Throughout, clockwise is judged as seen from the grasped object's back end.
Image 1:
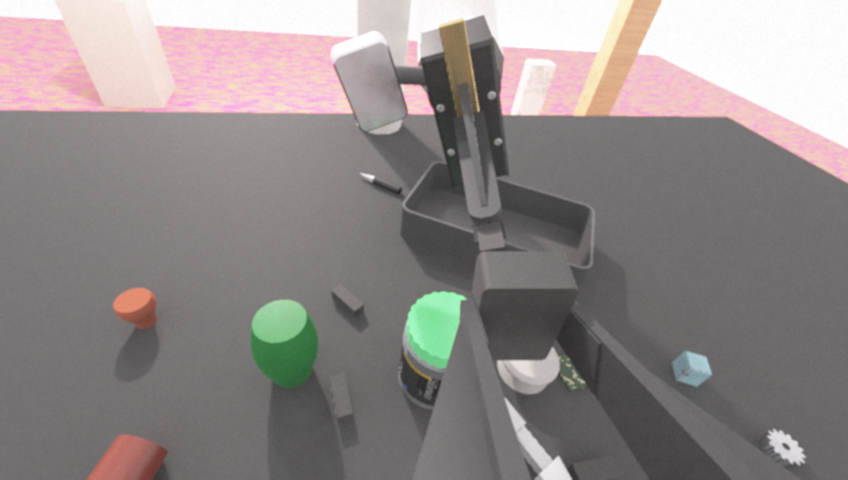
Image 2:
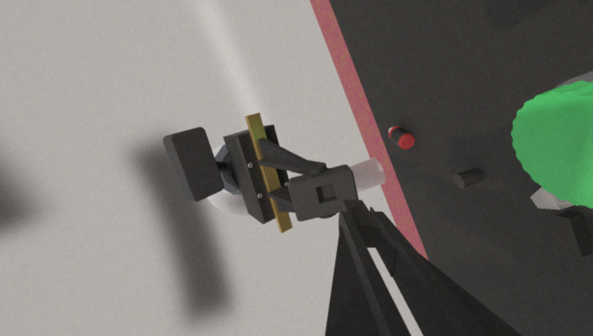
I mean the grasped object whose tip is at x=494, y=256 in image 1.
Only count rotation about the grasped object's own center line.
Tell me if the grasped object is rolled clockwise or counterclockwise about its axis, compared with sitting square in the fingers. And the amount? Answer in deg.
0°

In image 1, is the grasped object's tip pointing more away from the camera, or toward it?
Toward
